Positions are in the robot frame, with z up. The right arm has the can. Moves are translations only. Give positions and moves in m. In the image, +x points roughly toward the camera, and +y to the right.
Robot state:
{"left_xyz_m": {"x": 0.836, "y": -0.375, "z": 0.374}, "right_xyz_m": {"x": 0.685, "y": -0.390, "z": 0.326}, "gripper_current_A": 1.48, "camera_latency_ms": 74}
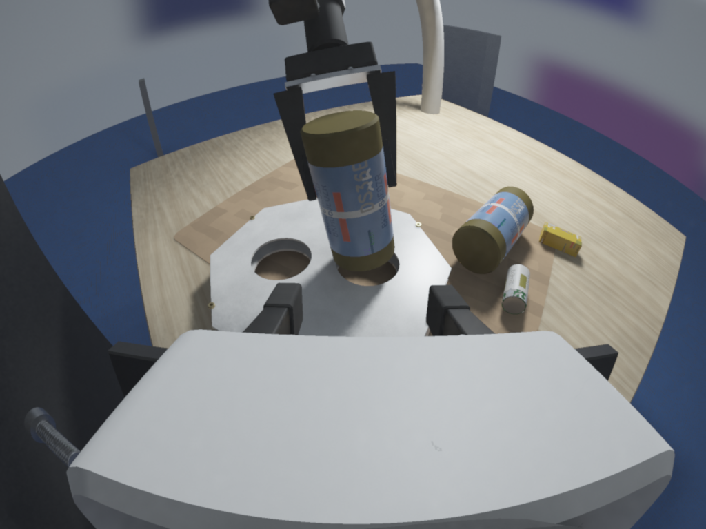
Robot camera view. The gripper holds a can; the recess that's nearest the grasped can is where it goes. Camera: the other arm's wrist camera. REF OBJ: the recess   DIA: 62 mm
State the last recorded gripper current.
1.48 A

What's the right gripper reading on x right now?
0.685 m

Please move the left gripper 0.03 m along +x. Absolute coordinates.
{"x": 0.866, "y": -0.375, "z": 0.374}
